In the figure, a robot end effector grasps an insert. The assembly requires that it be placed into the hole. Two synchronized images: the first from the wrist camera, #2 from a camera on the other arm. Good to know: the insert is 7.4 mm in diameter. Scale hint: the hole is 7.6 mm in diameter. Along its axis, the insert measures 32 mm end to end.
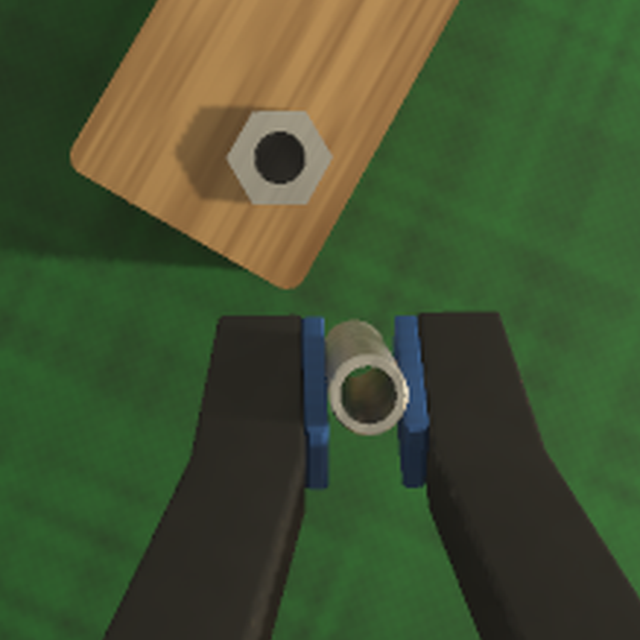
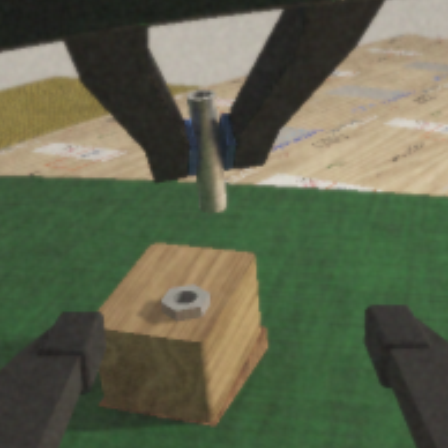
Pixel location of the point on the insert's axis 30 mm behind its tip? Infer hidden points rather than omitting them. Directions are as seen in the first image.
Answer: (367, 392)
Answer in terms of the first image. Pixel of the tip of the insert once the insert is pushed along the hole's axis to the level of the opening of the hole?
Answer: (340, 316)
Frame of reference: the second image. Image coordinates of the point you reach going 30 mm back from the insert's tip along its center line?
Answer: (201, 100)
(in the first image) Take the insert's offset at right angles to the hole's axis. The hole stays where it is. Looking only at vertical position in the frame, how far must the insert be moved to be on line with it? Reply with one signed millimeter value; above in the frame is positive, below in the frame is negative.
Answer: +22.6 mm
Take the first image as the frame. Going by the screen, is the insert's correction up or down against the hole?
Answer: The correction is up on the screen.
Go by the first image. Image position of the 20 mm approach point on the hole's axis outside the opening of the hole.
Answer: (279, 156)
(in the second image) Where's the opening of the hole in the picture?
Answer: (185, 297)
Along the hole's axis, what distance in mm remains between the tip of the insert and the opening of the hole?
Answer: 41.0 mm
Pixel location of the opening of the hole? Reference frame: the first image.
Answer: (279, 157)
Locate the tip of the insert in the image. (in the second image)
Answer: (213, 206)
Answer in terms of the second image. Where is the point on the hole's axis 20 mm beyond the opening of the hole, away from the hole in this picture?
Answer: (178, 241)
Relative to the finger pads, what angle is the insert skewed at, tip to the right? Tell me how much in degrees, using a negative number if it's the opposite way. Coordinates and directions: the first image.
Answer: 0.0
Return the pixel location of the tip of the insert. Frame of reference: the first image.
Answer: (354, 352)
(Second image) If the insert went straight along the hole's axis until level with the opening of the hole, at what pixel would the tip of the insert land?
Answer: (225, 332)
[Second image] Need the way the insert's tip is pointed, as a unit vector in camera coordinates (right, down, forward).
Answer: [0.08, 0.83, 0.55]
